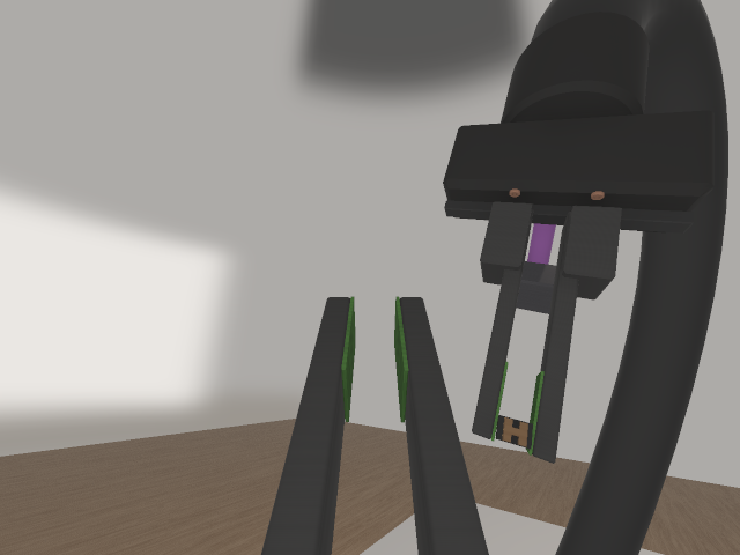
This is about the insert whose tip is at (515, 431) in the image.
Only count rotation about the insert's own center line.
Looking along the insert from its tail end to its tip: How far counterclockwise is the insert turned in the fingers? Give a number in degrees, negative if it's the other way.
-4

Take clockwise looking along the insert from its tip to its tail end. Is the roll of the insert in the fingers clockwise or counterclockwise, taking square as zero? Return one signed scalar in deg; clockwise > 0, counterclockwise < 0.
-4
